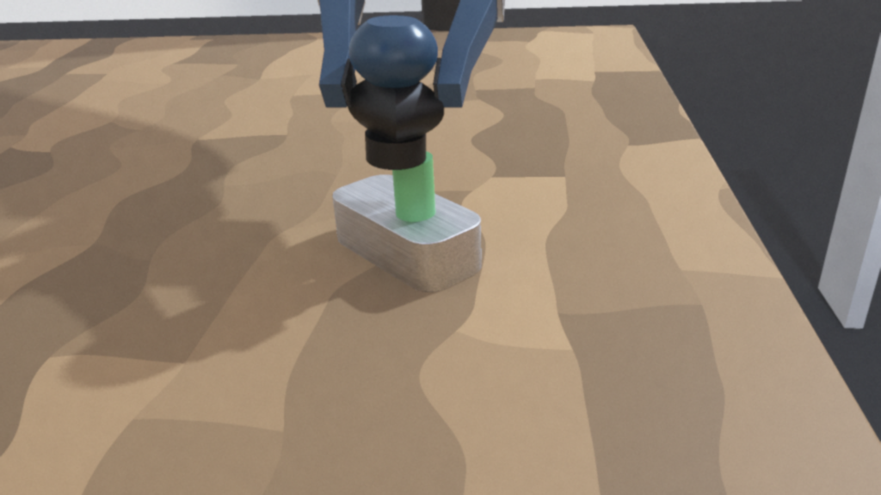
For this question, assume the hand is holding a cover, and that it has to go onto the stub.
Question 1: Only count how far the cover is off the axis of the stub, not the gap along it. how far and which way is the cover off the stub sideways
6.7 mm left
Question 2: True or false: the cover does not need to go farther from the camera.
False
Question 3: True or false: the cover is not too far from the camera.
True
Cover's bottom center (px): [396, 158]
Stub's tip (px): [411, 157]
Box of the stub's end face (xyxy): [391, 149, 432, 165]
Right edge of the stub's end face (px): [432, 155]
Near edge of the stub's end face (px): [412, 165]
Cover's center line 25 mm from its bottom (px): [394, 101]
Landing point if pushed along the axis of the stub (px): [396, 160]
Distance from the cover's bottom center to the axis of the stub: 7.0 mm
